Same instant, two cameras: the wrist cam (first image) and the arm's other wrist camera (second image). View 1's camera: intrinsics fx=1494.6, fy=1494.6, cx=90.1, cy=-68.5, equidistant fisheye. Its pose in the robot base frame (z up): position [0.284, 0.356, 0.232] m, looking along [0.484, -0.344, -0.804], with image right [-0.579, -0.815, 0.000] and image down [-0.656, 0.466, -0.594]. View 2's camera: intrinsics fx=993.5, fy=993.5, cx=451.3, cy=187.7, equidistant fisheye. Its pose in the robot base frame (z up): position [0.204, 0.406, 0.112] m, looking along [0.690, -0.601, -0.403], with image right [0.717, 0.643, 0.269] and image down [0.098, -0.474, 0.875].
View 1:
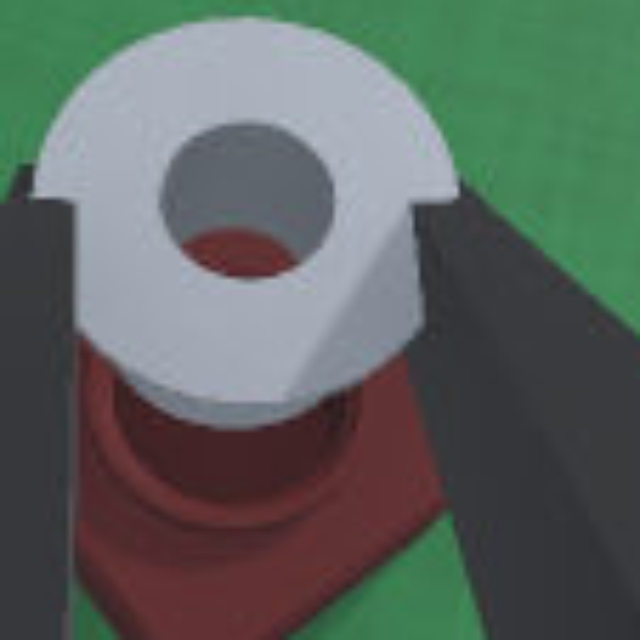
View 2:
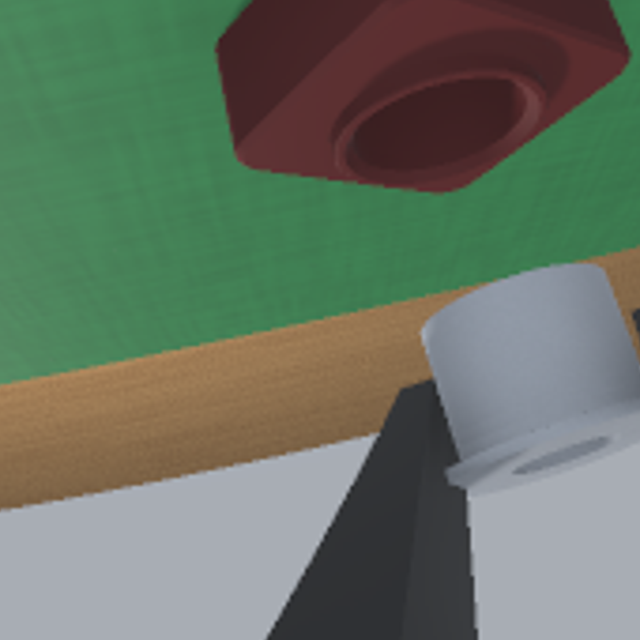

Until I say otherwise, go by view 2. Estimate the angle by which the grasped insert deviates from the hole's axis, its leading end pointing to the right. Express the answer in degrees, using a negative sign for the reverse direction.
-2
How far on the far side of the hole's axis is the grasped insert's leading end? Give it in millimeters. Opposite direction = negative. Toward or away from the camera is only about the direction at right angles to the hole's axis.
-0.7
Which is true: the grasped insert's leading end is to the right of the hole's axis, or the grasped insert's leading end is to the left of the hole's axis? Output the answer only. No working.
right
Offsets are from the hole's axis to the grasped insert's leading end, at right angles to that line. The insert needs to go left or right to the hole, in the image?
Left
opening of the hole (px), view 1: (231, 389)
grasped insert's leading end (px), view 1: (233, 296)
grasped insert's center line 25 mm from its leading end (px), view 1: (246, 207)
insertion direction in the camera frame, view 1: [0.00, 0.59, 0.80]
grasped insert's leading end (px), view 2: (514, 307)
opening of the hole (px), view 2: (443, 134)
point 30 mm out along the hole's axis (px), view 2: (489, 281)
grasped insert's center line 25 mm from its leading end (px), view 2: (561, 443)
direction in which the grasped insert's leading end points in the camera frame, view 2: [-0.29, -0.86, 0.41]
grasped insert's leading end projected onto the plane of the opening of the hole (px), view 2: (457, 128)
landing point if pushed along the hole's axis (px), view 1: (211, 392)
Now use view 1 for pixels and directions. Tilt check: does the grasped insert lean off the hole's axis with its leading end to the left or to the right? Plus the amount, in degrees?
right, 2°
